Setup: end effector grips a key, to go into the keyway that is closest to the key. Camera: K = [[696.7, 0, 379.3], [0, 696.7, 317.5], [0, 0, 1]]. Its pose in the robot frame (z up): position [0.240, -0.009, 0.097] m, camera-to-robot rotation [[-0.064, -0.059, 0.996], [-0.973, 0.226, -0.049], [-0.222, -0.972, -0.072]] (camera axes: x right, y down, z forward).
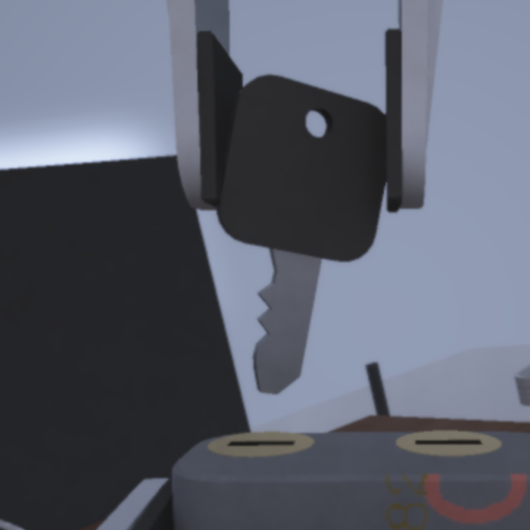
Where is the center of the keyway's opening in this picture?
(261, 443)

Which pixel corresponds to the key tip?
(267, 392)

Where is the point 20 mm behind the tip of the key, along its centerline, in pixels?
(292, 255)

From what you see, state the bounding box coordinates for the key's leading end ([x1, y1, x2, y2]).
[257, 389, 277, 394]

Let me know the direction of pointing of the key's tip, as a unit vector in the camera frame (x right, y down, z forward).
[-0.19, 0.98, 0.05]

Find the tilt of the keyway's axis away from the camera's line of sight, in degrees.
76.6

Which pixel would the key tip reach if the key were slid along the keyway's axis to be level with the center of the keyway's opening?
(268, 433)

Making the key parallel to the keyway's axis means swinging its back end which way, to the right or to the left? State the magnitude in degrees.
11.0° left

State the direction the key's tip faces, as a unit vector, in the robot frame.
[0.01, 0.40, -0.92]

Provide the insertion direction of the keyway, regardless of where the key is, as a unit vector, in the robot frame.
[0.00, 0.21, -0.98]

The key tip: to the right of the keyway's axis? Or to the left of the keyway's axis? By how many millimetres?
1 mm right

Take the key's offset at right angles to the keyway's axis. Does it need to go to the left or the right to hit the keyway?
left

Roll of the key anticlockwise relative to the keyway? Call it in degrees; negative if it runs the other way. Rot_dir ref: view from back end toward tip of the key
24.3

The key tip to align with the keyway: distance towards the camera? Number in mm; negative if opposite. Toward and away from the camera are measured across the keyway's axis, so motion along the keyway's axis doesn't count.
6

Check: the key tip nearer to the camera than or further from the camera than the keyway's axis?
further

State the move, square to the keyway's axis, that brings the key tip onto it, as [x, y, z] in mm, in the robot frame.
[-6.1, 0.3, 0.1]

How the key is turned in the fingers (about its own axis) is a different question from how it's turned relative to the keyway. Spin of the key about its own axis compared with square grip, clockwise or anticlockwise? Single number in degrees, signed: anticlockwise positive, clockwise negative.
24.4
